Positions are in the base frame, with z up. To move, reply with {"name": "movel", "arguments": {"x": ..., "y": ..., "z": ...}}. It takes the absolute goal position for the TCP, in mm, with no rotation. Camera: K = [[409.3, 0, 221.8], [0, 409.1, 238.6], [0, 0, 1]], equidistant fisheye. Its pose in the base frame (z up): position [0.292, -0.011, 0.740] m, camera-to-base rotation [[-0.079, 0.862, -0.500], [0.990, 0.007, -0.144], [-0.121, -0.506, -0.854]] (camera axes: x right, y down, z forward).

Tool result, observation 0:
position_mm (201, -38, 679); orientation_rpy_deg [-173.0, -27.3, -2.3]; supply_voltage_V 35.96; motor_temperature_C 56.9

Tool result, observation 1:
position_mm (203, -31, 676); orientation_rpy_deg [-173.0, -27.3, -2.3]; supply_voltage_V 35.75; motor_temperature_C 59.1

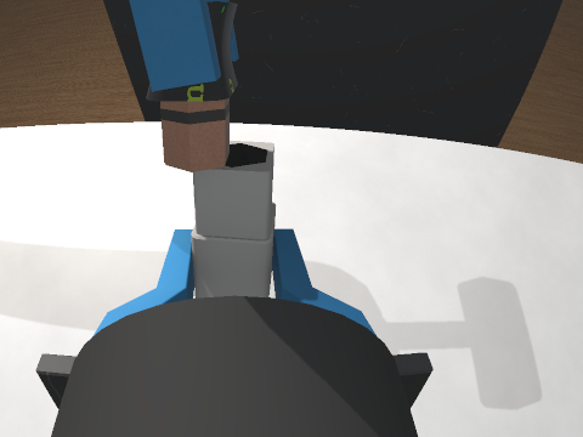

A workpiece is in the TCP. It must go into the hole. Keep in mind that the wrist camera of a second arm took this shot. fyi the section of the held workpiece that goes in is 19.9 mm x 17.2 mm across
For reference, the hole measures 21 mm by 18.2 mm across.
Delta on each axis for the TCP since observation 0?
(2, 7, -3)
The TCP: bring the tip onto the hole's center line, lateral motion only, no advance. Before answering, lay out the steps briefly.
Now at (203, -31, 676)
Move by (-6, 10, -4)
x: 203 - 6 = 197
y: -31 + 10 = -21
z: 676 - 4 = 672
Answer: {"name": "movel", "arguments": {"x": 197, "y": -21, "z": 672}}
